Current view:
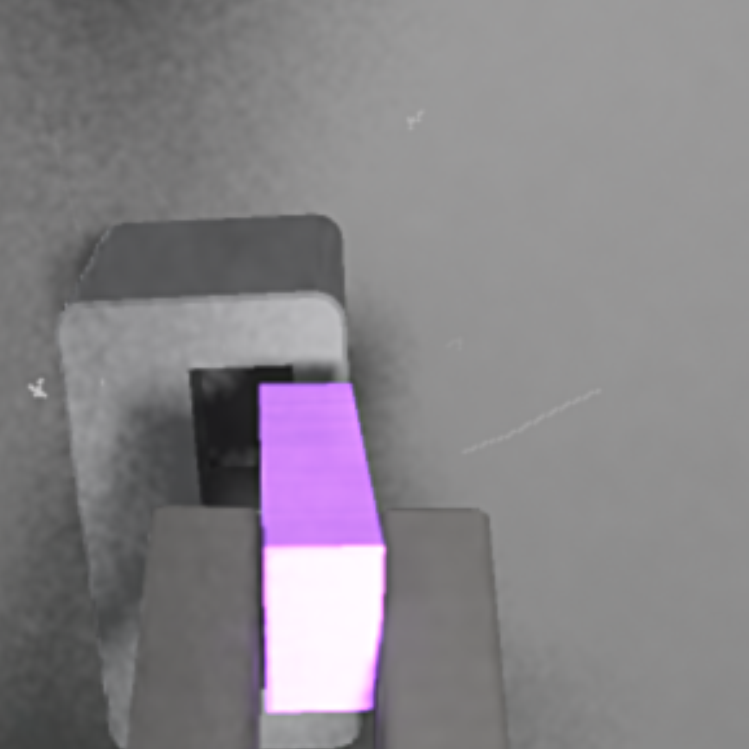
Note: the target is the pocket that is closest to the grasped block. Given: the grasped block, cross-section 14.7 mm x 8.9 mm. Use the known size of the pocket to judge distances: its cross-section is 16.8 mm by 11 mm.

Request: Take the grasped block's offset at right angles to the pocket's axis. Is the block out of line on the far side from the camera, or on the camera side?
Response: On the camera side, 2.9 mm.
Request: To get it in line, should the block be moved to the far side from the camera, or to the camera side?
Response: To the far side from the camera, 2.9 mm.
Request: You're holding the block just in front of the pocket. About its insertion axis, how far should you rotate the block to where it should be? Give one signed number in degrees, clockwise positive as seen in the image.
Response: -3°
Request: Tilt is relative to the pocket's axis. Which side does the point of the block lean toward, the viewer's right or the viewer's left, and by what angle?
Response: The viewer's left, 3°
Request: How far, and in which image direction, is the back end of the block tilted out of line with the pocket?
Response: 3° to the right
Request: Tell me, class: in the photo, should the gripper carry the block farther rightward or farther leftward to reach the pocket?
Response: It should carry it farther leftward.
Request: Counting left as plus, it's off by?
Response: -6.2 mm
